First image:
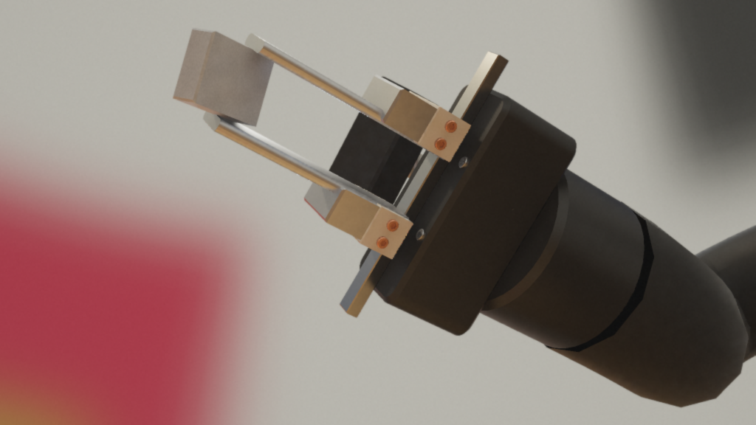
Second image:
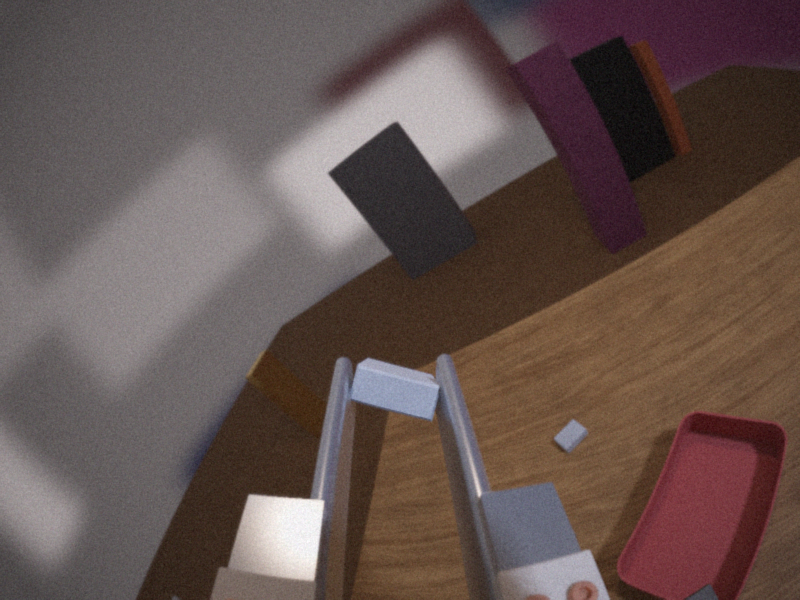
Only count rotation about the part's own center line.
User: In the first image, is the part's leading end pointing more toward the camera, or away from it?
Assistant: Toward

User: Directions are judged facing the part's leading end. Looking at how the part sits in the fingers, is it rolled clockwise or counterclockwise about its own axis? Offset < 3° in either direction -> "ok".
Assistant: Counterclockwise

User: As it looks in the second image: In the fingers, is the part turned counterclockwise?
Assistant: No

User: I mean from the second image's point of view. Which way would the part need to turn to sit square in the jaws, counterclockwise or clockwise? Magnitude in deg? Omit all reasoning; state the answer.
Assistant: 17° counterclockwise

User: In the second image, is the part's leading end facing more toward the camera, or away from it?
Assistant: Away

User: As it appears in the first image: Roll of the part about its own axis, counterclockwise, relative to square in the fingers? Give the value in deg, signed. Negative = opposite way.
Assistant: 17
